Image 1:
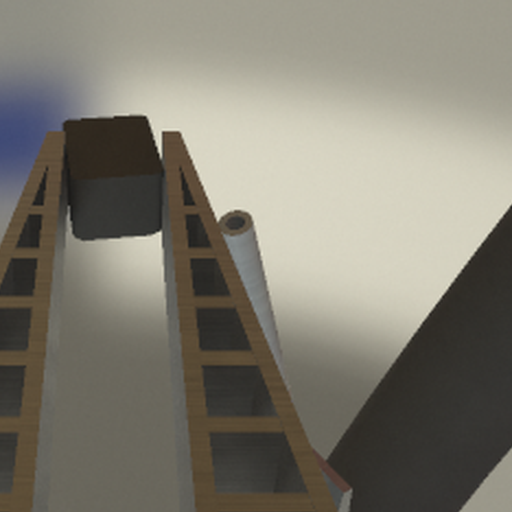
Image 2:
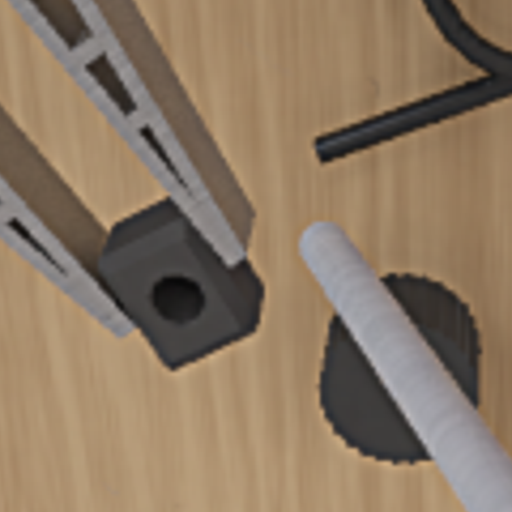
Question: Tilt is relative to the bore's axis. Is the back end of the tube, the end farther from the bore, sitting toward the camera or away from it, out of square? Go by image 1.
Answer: Away from it

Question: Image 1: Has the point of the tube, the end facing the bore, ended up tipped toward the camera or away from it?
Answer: Toward the camera

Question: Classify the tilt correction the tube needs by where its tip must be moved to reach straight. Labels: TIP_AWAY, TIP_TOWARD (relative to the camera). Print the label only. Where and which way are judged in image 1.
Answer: TIP_AWAY

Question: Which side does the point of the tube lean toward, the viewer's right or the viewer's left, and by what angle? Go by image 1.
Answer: The viewer's left, 14°

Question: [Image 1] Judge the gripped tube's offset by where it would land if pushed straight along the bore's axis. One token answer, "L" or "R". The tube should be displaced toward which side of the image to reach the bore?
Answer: L

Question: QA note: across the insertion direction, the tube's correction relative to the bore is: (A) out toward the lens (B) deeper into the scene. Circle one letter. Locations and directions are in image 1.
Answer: A

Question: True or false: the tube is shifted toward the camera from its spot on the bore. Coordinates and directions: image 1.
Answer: False
